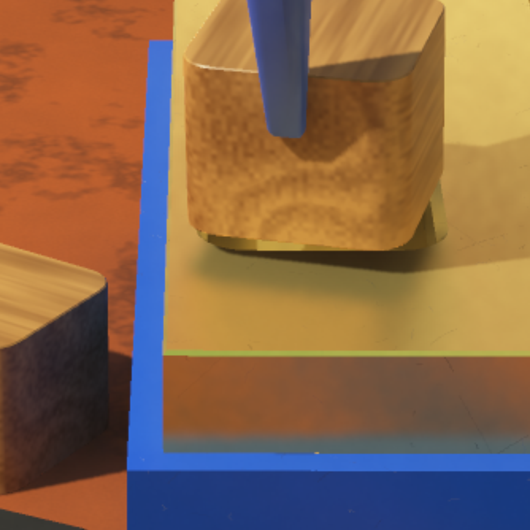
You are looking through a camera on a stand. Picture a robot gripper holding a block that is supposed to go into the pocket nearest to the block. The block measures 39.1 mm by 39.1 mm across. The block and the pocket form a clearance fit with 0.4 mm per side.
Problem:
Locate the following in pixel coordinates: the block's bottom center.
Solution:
(317, 194)
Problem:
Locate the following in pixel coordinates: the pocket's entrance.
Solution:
(319, 198)
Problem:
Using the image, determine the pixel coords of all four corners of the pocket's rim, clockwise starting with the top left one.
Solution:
(207, 153), (424, 154), (439, 245), (207, 245)
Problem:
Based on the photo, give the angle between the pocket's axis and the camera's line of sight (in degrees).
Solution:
66 degrees
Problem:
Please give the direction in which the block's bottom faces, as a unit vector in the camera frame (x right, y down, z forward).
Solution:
[0.03, 0.90, 0.43]
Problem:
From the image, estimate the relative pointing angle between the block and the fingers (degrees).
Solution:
0 degrees
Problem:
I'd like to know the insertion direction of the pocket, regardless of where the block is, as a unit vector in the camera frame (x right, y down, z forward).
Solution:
[0.00, 0.91, 0.40]
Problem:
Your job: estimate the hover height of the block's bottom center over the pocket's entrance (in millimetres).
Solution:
5.2 mm
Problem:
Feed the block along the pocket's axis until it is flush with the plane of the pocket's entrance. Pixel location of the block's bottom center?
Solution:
(317, 221)
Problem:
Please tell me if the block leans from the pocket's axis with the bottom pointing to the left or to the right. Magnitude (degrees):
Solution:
right, 1 degree
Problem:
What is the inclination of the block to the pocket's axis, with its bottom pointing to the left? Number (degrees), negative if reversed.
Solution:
-1
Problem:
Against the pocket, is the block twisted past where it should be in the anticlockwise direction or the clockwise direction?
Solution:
clockwise
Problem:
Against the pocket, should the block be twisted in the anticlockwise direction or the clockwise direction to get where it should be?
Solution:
anticlockwise
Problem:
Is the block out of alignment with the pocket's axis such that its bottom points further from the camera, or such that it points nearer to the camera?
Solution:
further
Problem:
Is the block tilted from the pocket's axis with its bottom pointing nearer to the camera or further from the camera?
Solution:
further
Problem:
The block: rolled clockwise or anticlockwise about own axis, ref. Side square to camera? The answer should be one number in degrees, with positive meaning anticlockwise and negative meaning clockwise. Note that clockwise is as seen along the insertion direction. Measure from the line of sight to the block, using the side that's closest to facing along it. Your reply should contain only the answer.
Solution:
-14
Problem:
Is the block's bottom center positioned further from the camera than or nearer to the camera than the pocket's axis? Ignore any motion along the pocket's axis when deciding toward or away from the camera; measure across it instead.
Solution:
nearer
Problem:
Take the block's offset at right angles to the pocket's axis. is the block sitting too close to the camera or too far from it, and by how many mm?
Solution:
too close to the camera, 10.0 mm
